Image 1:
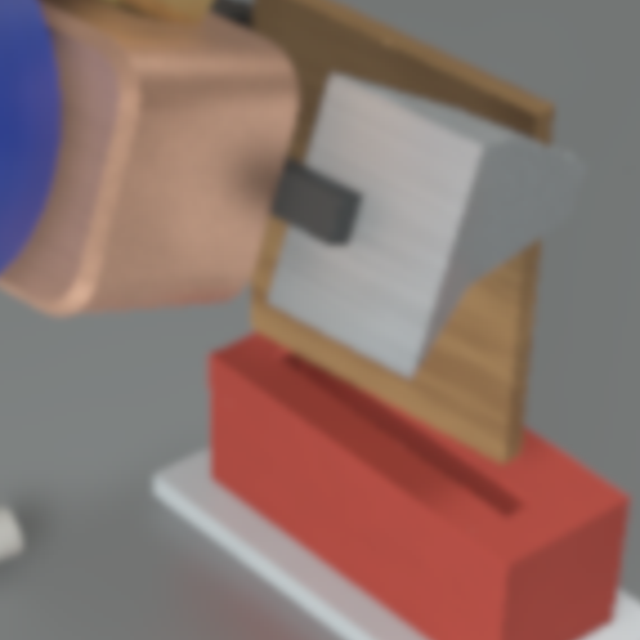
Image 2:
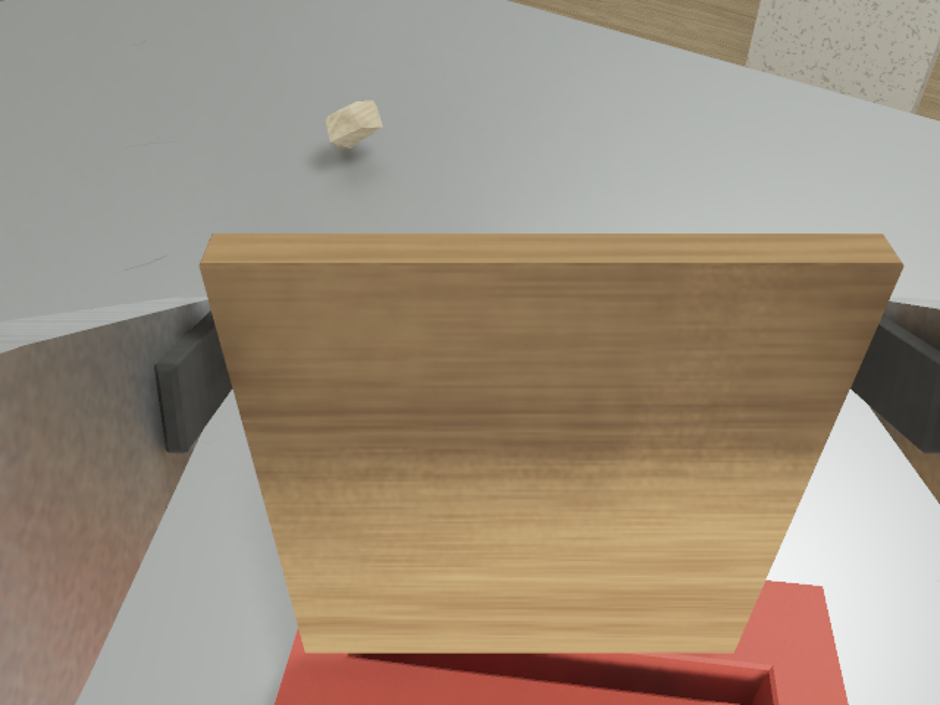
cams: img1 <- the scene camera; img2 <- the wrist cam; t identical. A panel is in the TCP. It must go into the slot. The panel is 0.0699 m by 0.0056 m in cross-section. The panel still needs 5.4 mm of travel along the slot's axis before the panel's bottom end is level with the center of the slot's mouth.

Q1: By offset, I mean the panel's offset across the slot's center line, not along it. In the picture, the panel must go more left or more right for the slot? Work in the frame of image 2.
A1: More right
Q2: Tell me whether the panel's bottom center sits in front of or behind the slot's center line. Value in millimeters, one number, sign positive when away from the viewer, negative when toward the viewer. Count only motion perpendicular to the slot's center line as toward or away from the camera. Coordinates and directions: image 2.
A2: 0.4
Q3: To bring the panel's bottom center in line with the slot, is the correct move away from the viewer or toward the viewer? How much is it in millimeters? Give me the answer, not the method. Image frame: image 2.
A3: 0.4 mm toward
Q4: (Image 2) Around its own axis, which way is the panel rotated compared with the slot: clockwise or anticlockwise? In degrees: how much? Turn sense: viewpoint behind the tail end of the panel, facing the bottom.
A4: 7 degrees anticlockwise
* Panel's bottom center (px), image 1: [382, 389]
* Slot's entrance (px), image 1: [400, 426]
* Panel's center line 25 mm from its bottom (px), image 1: [387, 285]
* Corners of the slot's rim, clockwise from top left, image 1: [277, 355], [300, 343], [530, 502], [506, 514]
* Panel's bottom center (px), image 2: [518, 637]
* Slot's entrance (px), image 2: [556, 661]
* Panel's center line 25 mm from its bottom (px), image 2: [525, 550]
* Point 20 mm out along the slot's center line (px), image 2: [566, 597]
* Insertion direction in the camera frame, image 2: [0.00, 0.74, 0.67]
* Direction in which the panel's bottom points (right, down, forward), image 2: [0.00, 0.74, 0.67]
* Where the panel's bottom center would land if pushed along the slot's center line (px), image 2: [517, 653]
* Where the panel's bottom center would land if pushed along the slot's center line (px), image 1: [381, 410]
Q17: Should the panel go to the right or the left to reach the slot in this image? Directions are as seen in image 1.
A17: The right
